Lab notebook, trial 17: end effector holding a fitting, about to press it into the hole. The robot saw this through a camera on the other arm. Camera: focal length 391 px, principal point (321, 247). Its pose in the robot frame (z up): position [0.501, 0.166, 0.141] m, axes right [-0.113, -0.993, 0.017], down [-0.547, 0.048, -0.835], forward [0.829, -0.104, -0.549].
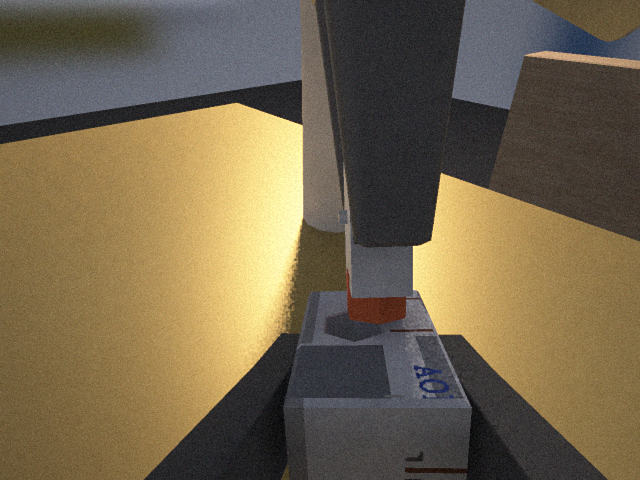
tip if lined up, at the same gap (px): (354, 316)
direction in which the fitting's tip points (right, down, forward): [0.03, 0.99, 0.13]
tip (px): (375, 314)
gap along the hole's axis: 2 mm

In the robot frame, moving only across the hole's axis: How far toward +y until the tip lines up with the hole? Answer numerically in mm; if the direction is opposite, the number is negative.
5
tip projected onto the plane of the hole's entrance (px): (375, 321)
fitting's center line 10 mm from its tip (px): (374, 272)

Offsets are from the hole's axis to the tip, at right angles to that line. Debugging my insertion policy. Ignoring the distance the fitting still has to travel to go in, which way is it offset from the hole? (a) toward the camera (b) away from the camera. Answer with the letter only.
b

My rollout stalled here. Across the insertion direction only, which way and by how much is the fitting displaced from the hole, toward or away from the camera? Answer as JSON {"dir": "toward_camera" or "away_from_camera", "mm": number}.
{"dir": "away_from_camera", "mm": 1}

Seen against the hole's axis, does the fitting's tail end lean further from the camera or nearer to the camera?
further

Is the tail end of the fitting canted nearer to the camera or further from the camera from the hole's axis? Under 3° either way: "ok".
further

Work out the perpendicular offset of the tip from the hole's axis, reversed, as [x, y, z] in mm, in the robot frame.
[-0.3, 5.2, -0.1]
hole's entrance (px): (354, 324)

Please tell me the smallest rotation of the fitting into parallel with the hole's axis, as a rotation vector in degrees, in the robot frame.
[-1, -8, 1]
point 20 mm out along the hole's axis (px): (352, 241)

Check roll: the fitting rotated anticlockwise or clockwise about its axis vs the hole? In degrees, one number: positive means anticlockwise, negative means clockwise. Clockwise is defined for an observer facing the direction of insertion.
3
